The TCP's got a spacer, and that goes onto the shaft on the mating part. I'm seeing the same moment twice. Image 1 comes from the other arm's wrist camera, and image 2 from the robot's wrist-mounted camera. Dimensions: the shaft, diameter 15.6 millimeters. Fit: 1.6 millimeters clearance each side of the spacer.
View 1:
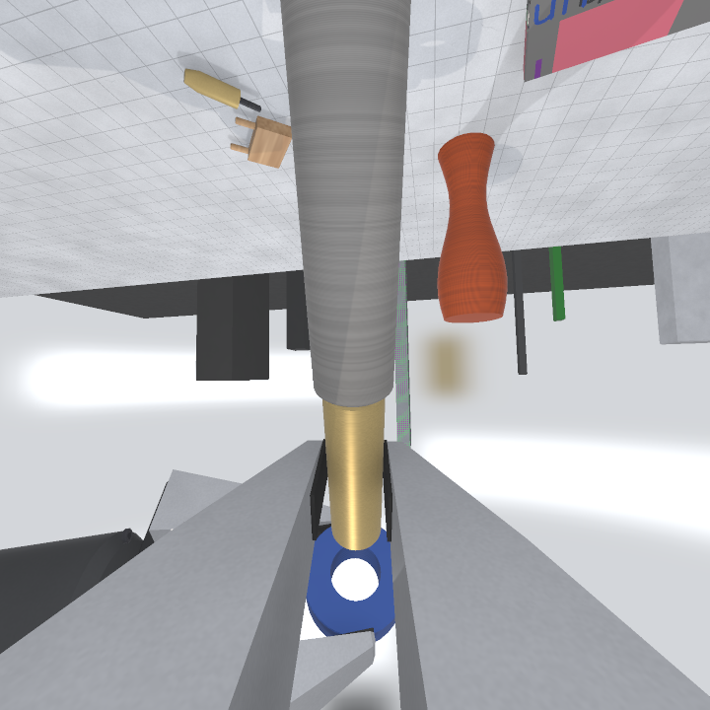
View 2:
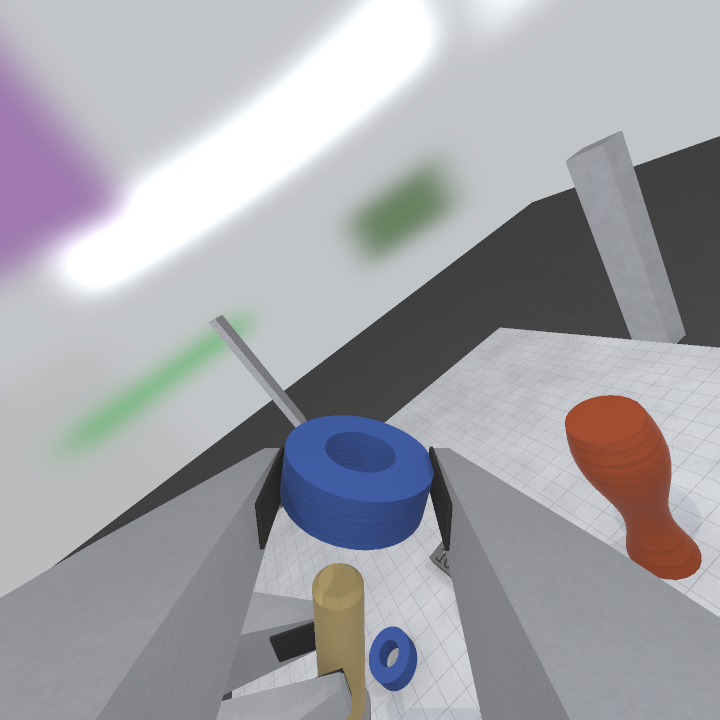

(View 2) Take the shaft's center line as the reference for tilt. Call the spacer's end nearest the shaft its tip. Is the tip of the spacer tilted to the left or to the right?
The tip is tilted to the left.
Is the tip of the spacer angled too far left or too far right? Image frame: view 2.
Too far left
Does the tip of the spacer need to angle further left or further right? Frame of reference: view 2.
Further right
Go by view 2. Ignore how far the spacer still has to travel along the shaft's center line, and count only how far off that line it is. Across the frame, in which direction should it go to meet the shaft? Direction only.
left
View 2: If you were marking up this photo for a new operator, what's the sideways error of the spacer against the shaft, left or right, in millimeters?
Right, 5 mm
